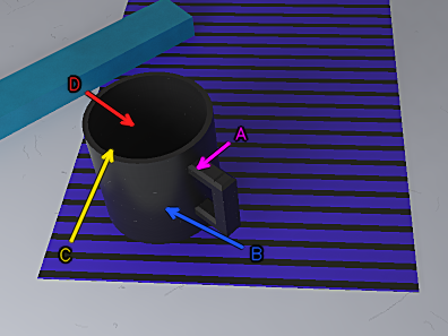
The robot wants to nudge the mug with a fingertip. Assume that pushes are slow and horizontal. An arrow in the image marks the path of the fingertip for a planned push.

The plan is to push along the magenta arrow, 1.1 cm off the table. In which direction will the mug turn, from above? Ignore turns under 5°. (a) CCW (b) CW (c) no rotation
c
